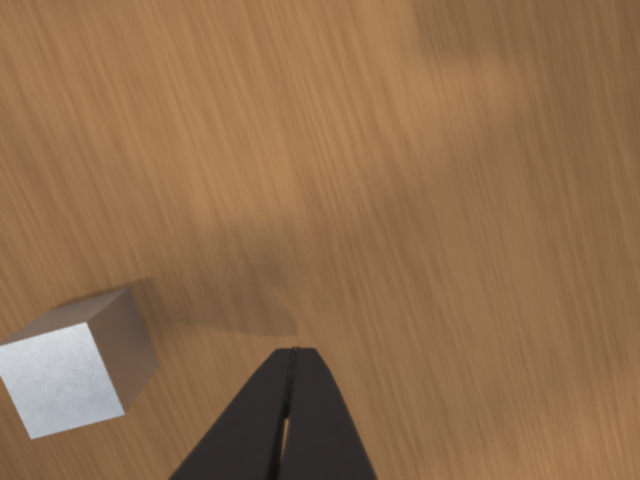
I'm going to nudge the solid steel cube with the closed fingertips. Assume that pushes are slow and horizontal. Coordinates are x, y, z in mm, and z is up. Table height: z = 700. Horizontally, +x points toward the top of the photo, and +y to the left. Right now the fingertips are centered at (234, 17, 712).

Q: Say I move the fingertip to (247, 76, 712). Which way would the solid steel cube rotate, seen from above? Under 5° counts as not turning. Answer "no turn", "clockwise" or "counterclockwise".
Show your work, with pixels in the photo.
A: The push goes from (296, 353) to (90, 310).
In the photo, it goes mostly left.
The center of mass is at (83, 358). Projected to the push's height, it's at (86, 355).
The push's line passes above the center of mass.
Pushing left, above the center of mass, turns it counterclockwise.
Answer: counterclockwise
